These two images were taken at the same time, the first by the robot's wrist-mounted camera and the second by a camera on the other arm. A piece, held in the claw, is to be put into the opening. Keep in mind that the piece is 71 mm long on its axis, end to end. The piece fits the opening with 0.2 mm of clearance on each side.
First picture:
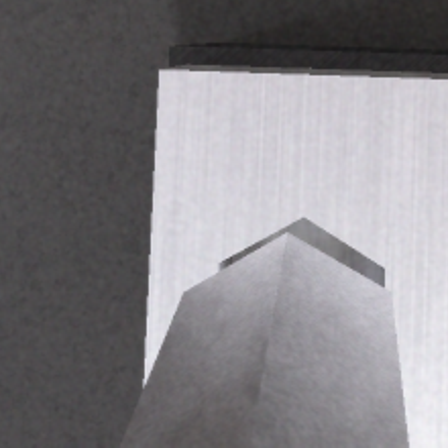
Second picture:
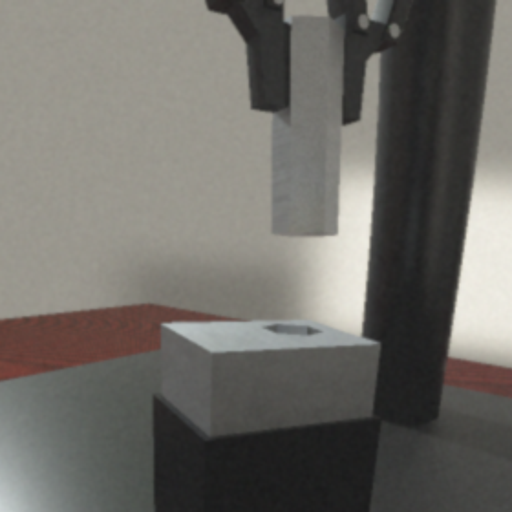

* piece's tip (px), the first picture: (287, 352)
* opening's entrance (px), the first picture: (300, 315)
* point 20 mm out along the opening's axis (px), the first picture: (294, 351)
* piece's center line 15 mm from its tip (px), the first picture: (280, 408)
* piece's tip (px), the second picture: (305, 234)
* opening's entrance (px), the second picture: (292, 329)
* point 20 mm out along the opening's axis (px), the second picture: (295, 280)
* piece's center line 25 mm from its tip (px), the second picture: (306, 165)
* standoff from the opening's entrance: 38 mm
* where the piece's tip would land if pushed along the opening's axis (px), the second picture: (297, 331)
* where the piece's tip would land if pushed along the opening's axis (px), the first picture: (300, 283)

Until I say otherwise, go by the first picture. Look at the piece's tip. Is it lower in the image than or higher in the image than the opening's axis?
higher

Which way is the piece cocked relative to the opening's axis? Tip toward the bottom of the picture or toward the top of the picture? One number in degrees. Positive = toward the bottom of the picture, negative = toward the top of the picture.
-6

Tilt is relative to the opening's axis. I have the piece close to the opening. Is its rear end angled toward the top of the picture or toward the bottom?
Bottom

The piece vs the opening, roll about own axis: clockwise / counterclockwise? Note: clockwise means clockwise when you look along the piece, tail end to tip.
counterclockwise

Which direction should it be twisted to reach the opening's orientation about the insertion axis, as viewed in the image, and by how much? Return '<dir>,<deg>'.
clockwise,2

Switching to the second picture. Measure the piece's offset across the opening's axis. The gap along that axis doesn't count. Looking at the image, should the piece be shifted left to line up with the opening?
Yes

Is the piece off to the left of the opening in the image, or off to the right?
It's off to the right.
